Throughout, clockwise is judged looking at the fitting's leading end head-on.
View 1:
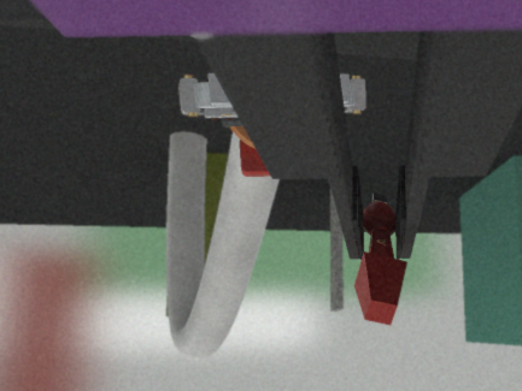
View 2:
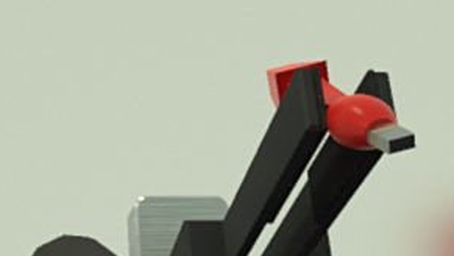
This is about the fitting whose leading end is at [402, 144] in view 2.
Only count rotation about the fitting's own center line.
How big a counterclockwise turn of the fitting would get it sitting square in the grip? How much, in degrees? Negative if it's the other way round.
-16
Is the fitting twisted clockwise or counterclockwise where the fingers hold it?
counterclockwise
